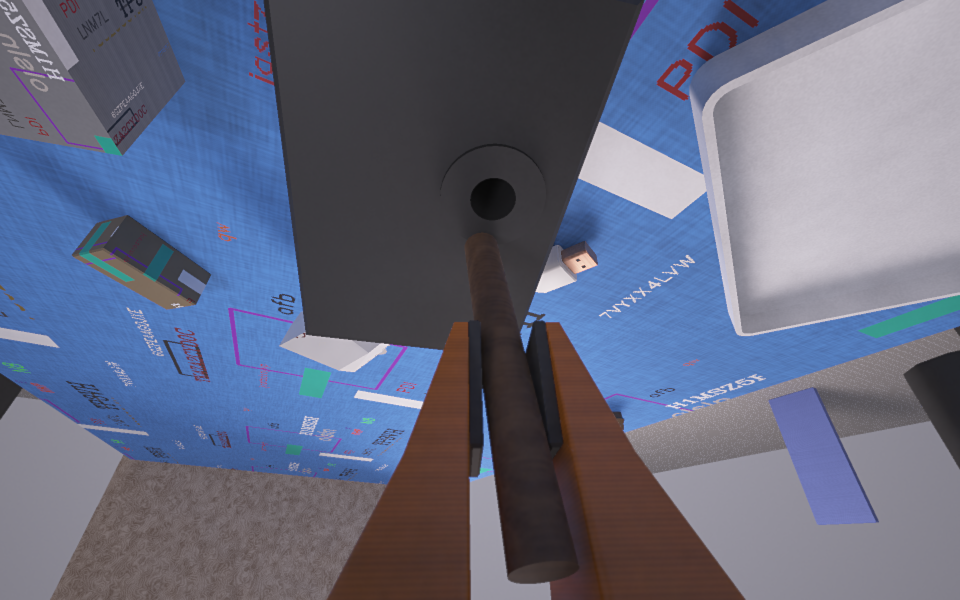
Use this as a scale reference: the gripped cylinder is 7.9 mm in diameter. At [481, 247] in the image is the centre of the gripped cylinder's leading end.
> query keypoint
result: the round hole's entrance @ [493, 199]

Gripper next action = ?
Tilt the gripped cylinder's rear end 4° left, pivoting on its tip. Shift the gripped cylinder 4 mm right and 11 mm to the near side. Then guide it straight in.
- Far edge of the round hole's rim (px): [494, 220]
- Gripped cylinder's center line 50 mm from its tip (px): [519, 446]
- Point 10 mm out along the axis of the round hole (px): [496, 222]
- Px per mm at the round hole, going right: 4.6
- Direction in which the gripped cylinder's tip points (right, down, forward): [-0.09, -0.65, 0.76]
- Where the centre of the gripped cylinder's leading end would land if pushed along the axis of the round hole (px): [481, 246]
